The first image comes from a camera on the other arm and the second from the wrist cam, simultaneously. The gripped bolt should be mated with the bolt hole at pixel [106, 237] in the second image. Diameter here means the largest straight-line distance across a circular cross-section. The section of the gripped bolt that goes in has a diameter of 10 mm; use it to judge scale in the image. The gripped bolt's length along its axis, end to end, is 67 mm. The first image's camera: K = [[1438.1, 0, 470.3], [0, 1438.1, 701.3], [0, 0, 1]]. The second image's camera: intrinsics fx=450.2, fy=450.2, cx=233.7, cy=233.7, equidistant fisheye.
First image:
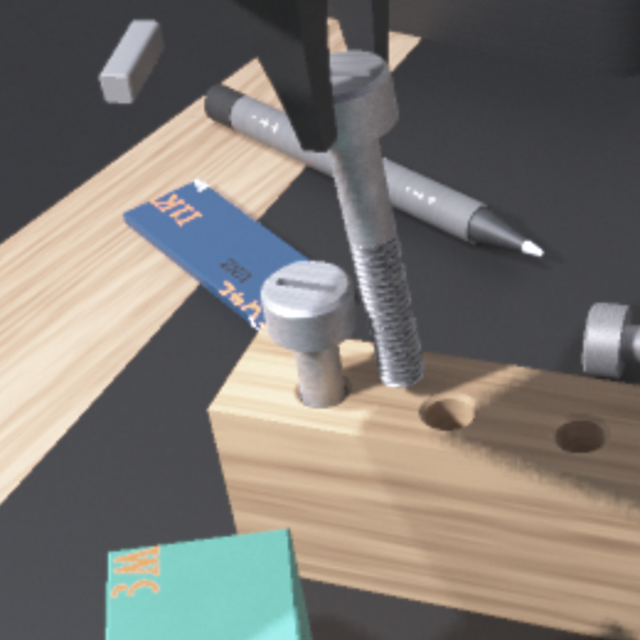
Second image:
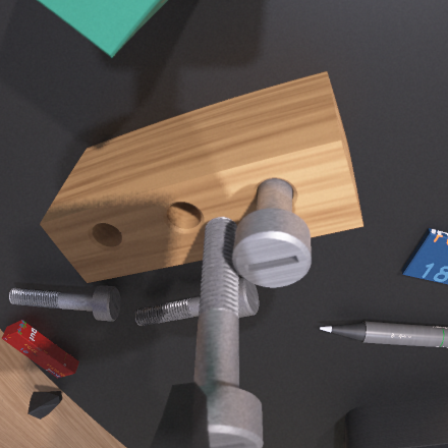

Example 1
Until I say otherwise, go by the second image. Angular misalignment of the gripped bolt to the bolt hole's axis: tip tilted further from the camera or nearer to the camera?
further
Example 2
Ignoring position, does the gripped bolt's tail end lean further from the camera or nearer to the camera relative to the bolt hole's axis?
nearer
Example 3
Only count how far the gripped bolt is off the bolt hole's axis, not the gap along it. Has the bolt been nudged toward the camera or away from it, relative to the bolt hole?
Toward it
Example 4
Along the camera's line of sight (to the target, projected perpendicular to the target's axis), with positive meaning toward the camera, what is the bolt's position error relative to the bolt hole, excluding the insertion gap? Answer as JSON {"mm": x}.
{"mm": 23.1}
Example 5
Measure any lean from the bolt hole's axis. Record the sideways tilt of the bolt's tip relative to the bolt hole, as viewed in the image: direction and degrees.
Left, 4°
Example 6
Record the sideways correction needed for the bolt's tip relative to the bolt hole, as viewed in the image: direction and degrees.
Right, 4°
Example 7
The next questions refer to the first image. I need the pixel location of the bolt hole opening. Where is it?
(579, 433)
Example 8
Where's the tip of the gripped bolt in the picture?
(403, 375)
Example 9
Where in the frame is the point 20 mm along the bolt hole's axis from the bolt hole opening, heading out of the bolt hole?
(580, 354)
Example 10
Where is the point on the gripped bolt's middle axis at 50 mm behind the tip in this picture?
(356, 158)
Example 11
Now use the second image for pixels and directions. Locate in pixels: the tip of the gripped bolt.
(221, 229)
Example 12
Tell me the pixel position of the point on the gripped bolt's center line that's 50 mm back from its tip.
(216, 378)
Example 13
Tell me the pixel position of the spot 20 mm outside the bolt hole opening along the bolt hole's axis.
(86, 282)
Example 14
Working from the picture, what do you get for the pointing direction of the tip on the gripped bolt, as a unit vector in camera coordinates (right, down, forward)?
[0.00, -0.65, 0.76]
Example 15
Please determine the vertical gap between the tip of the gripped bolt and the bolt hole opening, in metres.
0.0041 m
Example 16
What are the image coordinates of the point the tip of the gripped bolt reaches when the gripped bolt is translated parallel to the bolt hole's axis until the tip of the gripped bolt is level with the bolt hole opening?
(223, 219)
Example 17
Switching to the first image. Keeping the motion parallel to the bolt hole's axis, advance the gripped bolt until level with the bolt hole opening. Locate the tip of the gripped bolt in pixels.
(404, 390)
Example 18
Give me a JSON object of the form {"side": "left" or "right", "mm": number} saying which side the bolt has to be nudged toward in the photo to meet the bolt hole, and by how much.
{"side": "right", "mm": 36.9}
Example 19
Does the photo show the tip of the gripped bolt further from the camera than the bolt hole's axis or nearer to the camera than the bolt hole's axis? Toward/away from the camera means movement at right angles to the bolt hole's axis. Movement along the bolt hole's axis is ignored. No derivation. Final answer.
further
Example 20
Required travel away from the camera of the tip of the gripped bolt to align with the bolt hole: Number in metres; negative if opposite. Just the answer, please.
-0.0171
